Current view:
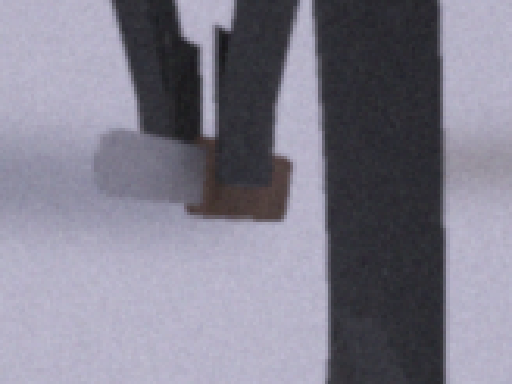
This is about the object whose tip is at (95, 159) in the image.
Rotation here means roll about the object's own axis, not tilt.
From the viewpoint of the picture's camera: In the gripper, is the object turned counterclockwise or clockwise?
Clockwise
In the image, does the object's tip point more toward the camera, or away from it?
Toward
